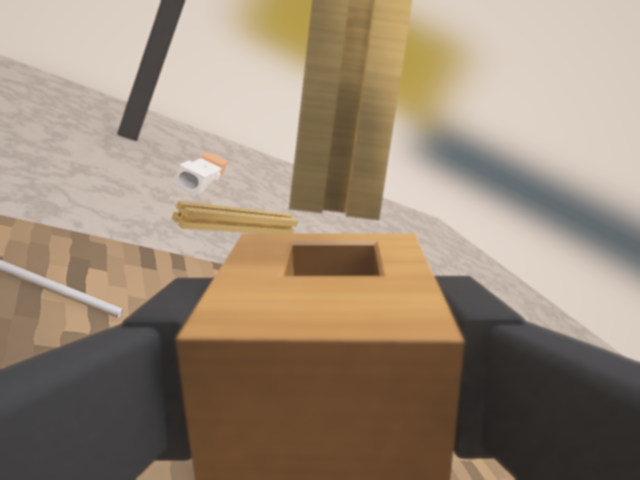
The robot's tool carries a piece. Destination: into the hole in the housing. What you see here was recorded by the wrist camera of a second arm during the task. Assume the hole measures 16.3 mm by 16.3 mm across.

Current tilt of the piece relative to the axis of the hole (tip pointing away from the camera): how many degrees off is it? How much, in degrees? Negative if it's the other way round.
-9
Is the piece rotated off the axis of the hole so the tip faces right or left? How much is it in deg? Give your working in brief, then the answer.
Tip at (332, 209)
30 mm back along its center line: (356, 32)
If it were straight, that would be at (331, 26)
The difference has a component of 25.0 px right
At about 6.15 px/mm, that's 25.0 / 6.15 = 4.1 mm
Its rear end leans asin(4.1 / 30) = 8° that way, so its tip points left
Answer: 8° left
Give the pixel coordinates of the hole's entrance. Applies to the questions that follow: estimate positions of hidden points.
(332, 256)
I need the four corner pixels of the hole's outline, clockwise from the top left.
(292, 242), (374, 241), (380, 275), (282, 274)
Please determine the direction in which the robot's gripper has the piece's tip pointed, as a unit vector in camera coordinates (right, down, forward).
[-0.12, 0.98, 0.18]
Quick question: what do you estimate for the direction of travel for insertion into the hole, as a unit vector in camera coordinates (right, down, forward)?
[0.02, 0.94, 0.33]
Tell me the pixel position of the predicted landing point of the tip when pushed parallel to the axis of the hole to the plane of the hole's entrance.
(333, 253)
